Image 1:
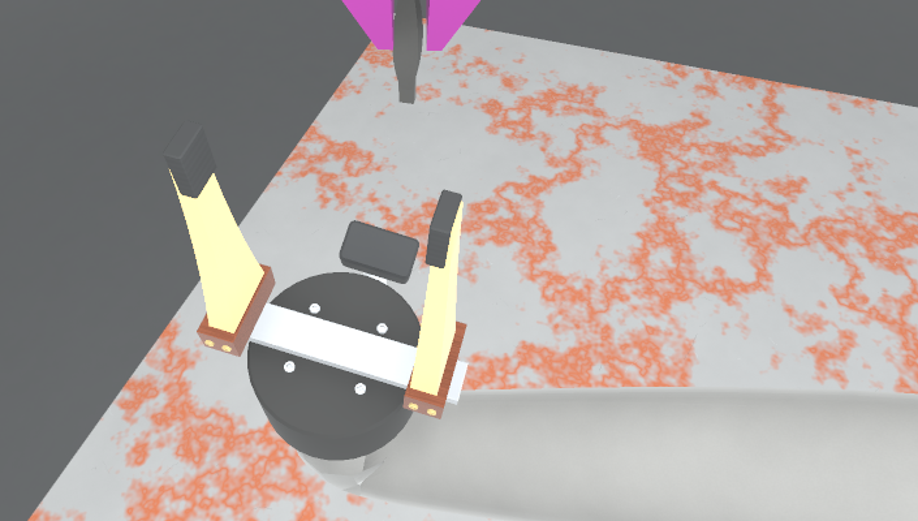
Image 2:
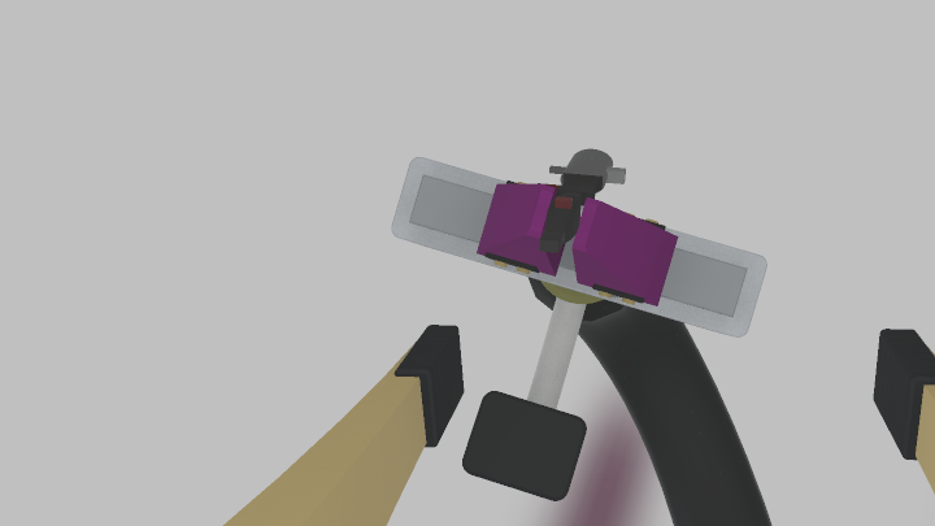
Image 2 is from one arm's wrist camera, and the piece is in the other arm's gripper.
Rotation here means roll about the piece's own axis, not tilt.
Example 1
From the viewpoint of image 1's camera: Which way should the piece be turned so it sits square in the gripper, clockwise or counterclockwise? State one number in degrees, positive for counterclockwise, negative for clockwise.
12
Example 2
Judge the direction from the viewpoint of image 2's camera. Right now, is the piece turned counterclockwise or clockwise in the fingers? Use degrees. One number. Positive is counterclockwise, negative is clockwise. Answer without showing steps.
12
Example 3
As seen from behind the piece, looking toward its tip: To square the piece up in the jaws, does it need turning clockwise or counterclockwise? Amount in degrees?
counterclockwise, 12°
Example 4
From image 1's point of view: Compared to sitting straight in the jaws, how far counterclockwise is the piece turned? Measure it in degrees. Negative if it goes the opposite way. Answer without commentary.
-12
